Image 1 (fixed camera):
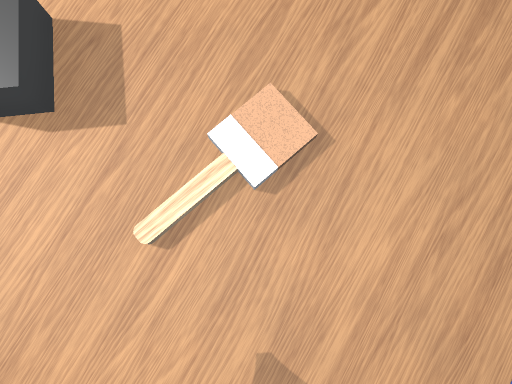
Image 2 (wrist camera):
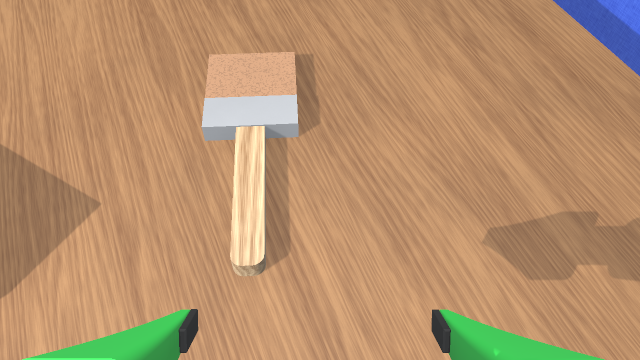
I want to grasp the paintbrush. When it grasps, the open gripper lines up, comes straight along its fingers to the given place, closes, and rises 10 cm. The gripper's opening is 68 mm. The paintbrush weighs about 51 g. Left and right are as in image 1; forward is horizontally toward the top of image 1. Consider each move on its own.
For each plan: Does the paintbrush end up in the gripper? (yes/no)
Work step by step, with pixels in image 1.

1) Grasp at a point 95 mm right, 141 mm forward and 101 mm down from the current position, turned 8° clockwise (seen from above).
Open fingertips: [196, 120] and [235, 189]
Their height above the table: 10 mm
Way in: clear.
The fingers overlap it by 6 mm from their tips.
Width at the pads: 17 mm
Once gripped, the pads press on it about 5° from head-on.
Weight: about 51 g
Center of mass: [237, 157]
The pads can hold that.
Answer: yes

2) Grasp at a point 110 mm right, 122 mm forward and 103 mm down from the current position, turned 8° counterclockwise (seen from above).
Open fingertips: [205, 149] and [263, 205]
Their height above the table: 8 mm
Way in: clear.
The fingers overlap it by 9 mm from their tips.
Width at the pads: 18 mm
Once gripped, the pads press on it head-on.
Weight: about 51 g
Center of mass: [237, 157]
The pads can hold that.
Answer: yes

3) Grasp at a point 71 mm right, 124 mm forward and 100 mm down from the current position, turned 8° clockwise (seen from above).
Open fingertips: [168, 139] and [205, 209]
Their height above the table: 10 mm
Way in: clear.
The fingers overlap it by 6 mm from their tips.
Width at the pads: 18 mm
Once gripped, the pads press on it head-on.
Weight: about 51 g
Center of mass: [237, 157]
The pads can hold that.
Answer: yes

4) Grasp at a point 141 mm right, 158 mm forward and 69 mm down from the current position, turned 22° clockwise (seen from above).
Open fingertips: [260, 81] and [285, 163]
Their height above the table: 41 mm
Way in: clear.
Between the pads: nothing. They close 37 mm to the side of it.
Answer: no

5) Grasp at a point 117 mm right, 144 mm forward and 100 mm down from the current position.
Open fingertips: [218, 119] and [266, 181]
Their height above the table: 10 mm
Way in: clear.
The fingers overlap it by 7 mm from their tips.
Width at the pads: 60 mm
Once gripped, the pads press on it head-on.
Weight: about 51 g
Center of mass: [237, 157]
The pads can hold that.
Answer: yes

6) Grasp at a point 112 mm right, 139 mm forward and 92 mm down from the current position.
Open fingertips: [211, 122] and [261, 186]
Their height above the table: 18 mm
Way in: clear.
Between the pads: nothing. They close 4 mm short of it.
Answer: no
